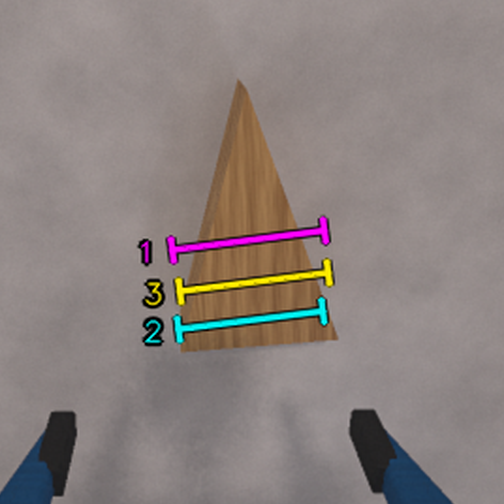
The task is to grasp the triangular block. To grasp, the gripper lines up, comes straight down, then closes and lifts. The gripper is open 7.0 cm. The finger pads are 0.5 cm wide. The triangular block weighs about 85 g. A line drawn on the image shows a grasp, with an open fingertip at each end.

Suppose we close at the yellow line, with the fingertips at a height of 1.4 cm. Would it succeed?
Yes
